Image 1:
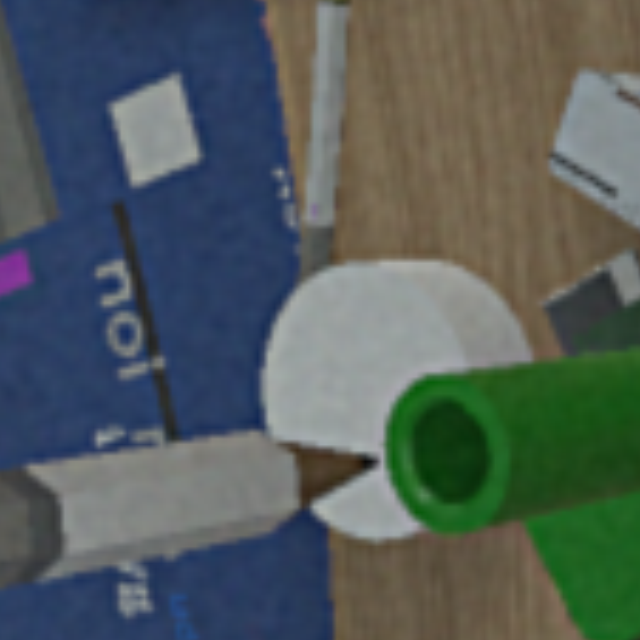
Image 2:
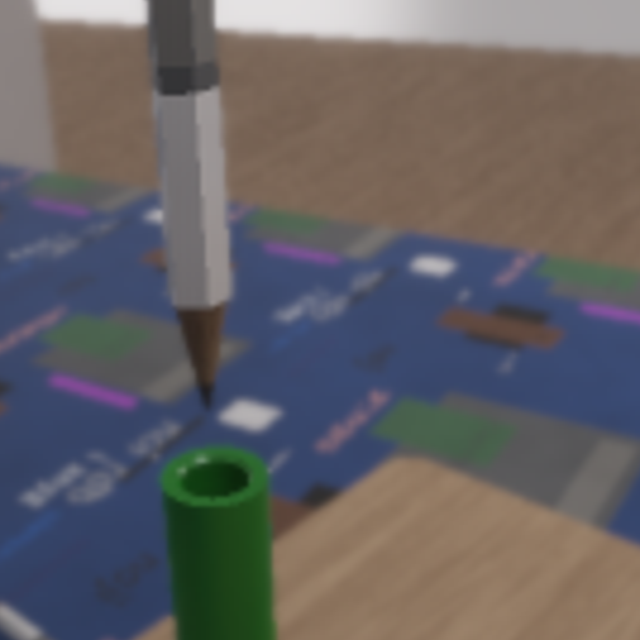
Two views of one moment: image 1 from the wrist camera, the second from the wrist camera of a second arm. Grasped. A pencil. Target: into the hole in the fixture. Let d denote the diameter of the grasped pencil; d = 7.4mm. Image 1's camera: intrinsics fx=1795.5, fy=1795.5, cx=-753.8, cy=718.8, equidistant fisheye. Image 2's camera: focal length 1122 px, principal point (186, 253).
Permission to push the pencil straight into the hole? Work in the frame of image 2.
No. Move the pencil 0.7 mm nearer to the camera. Then push it straight in.
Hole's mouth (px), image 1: (445, 454)
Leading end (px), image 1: (377, 461)
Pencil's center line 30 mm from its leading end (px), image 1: (119, 508)
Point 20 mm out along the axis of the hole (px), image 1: (298, 481)
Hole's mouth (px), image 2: (214, 475)
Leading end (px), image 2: (207, 408)
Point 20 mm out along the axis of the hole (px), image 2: (204, 324)
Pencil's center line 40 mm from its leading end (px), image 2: (184, 71)
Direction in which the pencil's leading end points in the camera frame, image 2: [0.07, 0.93, 0.37]
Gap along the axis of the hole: 8.8 mm
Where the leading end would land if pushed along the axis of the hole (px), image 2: (212, 472)
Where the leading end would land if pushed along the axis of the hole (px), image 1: (438, 450)
